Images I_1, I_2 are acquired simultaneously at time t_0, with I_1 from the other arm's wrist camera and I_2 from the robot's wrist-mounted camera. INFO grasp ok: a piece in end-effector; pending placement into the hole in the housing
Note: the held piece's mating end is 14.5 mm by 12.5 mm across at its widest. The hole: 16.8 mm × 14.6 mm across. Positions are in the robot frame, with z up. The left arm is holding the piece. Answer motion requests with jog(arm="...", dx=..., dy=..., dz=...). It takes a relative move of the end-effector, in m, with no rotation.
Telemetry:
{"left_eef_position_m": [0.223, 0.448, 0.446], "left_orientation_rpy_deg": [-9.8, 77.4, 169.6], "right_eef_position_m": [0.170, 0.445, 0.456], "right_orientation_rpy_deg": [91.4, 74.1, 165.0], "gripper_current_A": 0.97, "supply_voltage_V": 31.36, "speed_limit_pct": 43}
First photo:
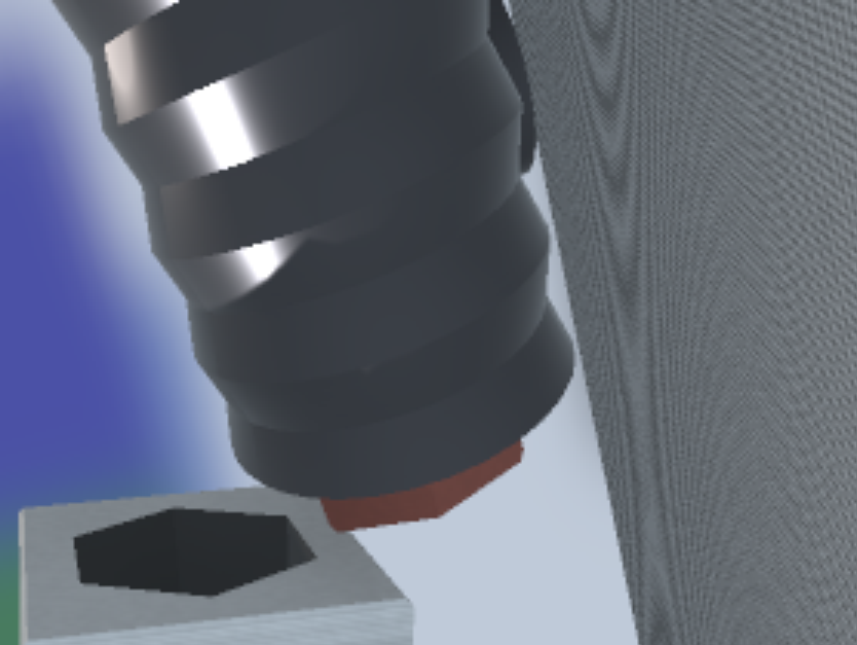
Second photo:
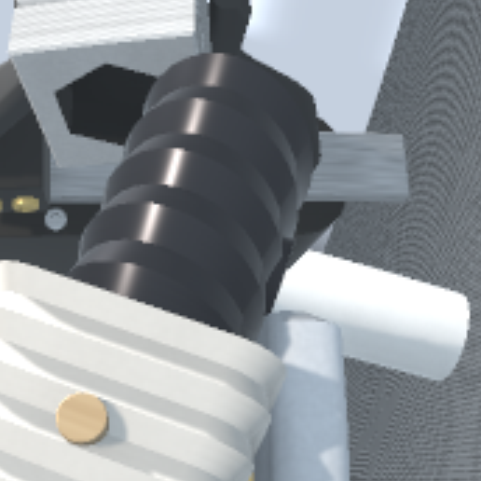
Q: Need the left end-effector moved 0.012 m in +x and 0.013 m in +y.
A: jog(arm="left", dx=0.012, dy=0.013, dz=0.000)
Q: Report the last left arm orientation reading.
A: [-9.8, 77.4, 169.6]
